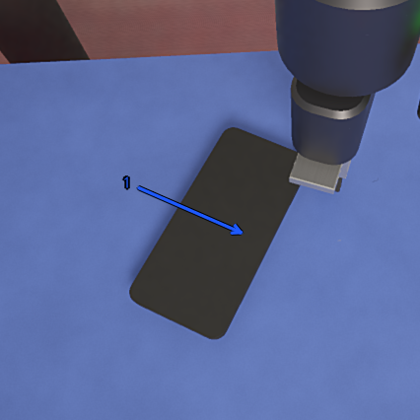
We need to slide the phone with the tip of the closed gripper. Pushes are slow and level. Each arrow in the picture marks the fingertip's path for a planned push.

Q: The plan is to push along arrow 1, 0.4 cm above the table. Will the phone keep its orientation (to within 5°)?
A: Yes.
